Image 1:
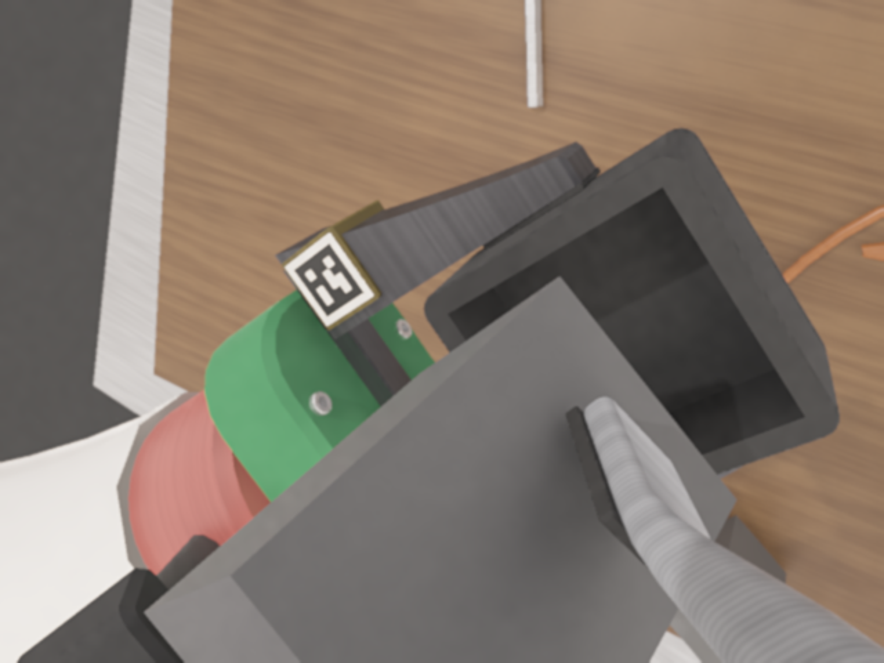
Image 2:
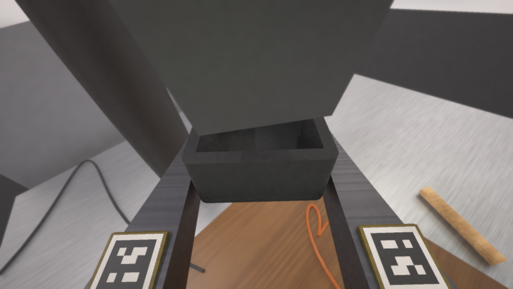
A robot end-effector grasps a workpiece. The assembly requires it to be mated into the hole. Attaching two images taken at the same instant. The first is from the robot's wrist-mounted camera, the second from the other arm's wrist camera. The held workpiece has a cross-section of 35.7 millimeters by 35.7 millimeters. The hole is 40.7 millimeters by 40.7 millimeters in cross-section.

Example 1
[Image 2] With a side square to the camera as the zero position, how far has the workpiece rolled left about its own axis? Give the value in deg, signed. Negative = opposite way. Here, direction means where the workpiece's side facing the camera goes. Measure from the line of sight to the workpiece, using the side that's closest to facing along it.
-5.9

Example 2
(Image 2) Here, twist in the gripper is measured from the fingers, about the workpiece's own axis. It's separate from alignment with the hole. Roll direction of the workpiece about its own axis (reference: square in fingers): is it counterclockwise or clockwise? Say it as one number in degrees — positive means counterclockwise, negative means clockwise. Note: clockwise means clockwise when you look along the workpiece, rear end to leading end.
-2.1

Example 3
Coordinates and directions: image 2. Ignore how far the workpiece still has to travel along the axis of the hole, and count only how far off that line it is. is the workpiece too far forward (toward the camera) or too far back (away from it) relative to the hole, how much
too far forward, 5.9 mm

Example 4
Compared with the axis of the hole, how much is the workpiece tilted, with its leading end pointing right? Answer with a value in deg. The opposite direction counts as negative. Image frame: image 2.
0.9

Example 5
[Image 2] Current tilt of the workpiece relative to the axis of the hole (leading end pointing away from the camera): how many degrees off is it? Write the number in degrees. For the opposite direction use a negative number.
19.4

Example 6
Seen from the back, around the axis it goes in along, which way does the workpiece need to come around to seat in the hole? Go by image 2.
Clockwise

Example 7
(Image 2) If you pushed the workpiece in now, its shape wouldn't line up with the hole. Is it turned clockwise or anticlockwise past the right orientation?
It's turned anticlockwise past it.
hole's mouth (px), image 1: (614, 362)
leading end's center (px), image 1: (558, 428)
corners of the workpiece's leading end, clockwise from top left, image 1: (420, 373), (559, 276), (736, 499), (557, 543)
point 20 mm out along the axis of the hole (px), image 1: (591, 423)
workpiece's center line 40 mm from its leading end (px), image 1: (377, 639)
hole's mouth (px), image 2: (258, 112)
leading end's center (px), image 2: (255, 76)
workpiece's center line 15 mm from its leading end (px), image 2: (252, 28)
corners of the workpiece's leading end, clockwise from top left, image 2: (197, 46), (298, 31), (331, 115), (198, 136)
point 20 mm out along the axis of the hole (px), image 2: (256, 60)
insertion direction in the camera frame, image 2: [0.04, 0.71, 0.70]
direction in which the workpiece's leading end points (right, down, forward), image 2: [0.04, 0.44, 0.90]
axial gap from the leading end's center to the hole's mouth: 17.5 mm
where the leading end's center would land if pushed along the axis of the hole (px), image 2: (257, 122)
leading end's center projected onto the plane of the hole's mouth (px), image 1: (582, 375)
